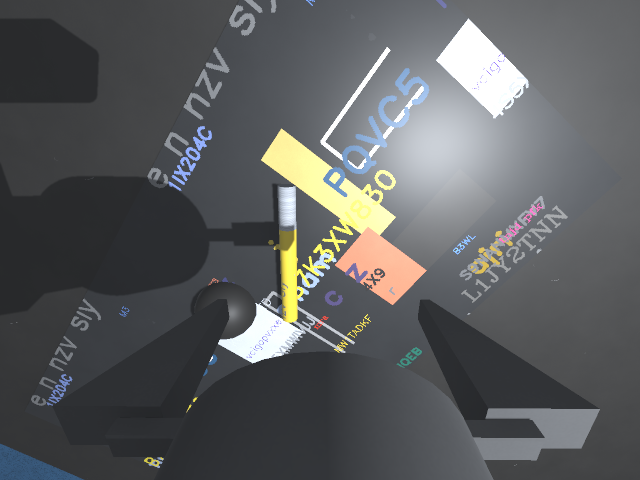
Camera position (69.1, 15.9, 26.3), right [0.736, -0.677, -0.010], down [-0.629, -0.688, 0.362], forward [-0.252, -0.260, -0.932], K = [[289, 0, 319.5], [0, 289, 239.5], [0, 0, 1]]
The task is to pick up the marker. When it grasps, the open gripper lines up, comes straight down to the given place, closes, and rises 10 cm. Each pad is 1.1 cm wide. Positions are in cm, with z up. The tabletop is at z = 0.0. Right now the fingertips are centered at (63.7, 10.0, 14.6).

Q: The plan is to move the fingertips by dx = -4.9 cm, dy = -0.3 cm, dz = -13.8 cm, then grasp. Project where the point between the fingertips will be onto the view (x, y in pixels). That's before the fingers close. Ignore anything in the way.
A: (287, 255)

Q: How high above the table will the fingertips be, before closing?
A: 0.9 cm

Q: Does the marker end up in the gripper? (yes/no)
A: yes
